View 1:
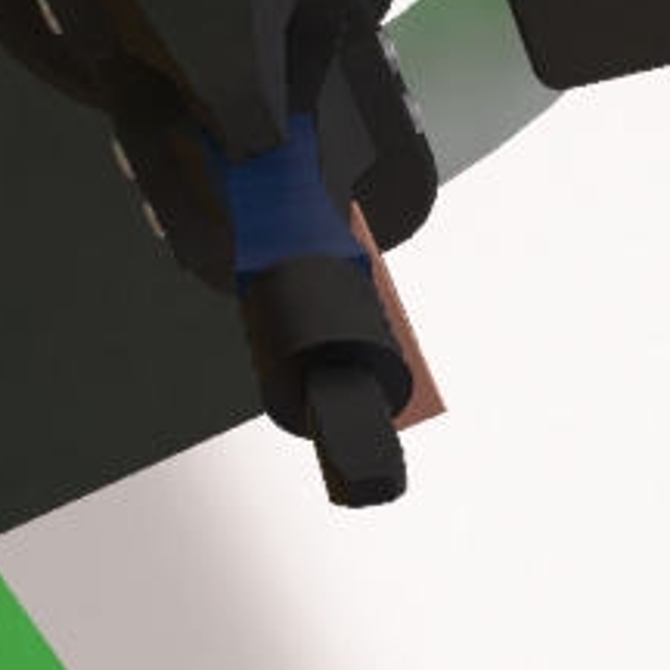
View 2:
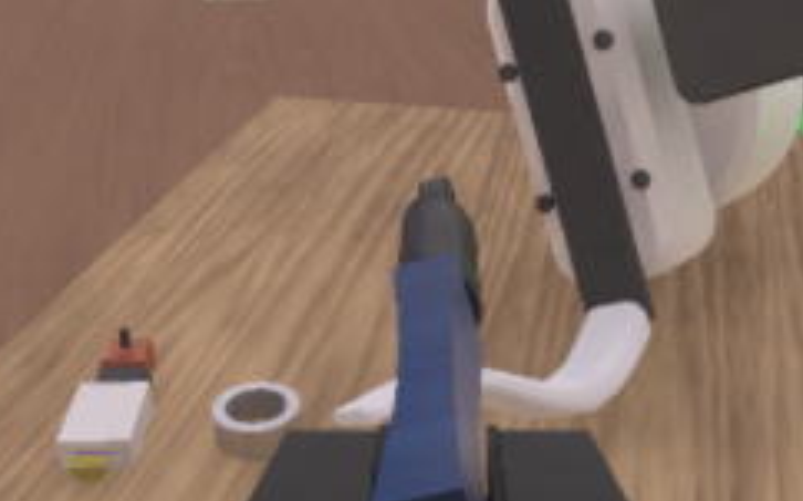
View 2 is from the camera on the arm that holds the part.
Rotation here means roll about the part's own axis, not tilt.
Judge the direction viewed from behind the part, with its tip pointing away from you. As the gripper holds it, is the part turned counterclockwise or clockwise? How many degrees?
counterclockwise, 16°
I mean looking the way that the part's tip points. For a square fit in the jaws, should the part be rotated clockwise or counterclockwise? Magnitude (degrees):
clockwise, 16°
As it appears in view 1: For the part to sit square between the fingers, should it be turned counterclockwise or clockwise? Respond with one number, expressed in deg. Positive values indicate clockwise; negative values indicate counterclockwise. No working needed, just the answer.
-16
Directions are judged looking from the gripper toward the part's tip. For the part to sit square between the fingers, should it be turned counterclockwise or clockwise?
clockwise
